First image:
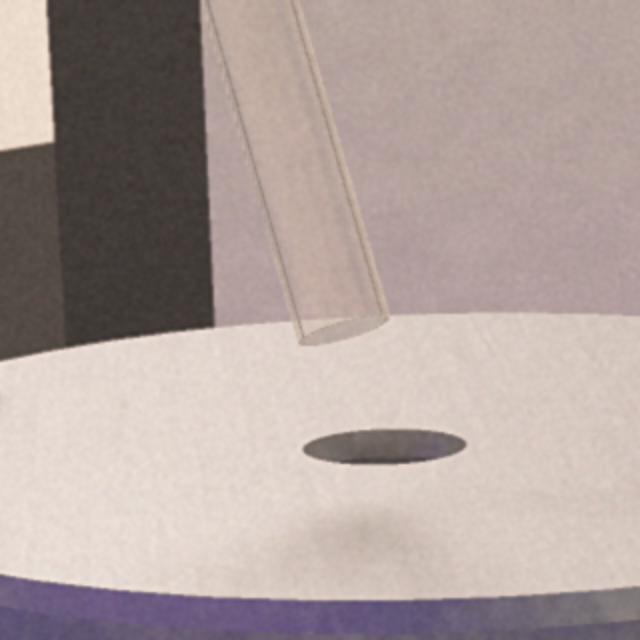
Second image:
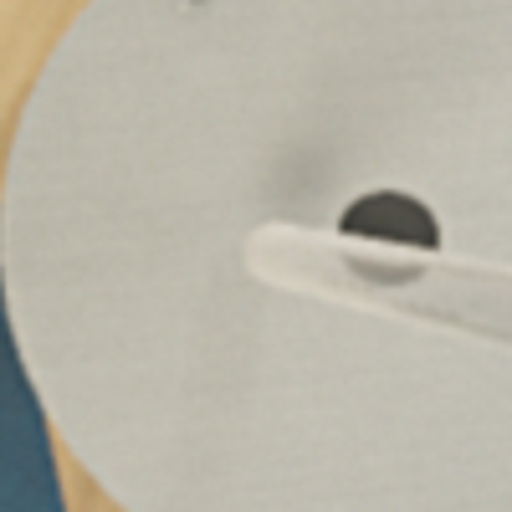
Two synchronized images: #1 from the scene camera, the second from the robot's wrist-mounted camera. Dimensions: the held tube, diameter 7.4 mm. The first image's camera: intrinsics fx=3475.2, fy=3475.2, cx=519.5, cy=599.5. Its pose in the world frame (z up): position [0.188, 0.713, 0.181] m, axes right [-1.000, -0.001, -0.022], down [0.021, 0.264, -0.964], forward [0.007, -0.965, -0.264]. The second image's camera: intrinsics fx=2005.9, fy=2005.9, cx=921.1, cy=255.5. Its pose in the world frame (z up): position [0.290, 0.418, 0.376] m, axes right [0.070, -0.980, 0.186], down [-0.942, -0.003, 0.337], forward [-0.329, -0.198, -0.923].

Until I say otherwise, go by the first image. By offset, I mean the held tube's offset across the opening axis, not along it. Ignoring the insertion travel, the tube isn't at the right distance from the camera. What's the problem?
It's too close to the camera.
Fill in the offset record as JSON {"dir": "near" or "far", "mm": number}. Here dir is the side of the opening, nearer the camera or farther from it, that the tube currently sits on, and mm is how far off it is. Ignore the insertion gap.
{"dir": "near", "mm": 12.8}
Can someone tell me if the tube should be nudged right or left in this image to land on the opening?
It should be nudged right.
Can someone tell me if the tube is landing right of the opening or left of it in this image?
It's landing left of it.
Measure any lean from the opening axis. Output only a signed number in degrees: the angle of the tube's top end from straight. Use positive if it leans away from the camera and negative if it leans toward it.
22
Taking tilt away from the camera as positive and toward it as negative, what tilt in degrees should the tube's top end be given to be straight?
-22°
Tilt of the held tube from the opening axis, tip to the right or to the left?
right
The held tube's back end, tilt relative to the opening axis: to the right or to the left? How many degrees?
left, 14 degrees
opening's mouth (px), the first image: [384, 446]
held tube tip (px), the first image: [344, 330]
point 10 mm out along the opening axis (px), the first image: [380, 326]
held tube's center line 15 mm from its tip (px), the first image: [291, 148]
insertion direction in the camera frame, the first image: [0.02, 0.96, 0.26]
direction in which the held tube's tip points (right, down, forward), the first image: [0.28, 0.95, -0.11]
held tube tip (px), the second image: [275, 253]
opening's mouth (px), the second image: [388, 239]
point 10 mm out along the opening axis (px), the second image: [383, 264]
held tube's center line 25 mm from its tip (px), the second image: [332, 266]
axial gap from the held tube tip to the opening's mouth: 12.2 mm
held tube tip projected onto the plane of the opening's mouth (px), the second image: [285, 222]
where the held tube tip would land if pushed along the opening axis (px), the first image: [349, 483]
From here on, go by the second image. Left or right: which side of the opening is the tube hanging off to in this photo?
left
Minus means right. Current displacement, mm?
13.1 mm
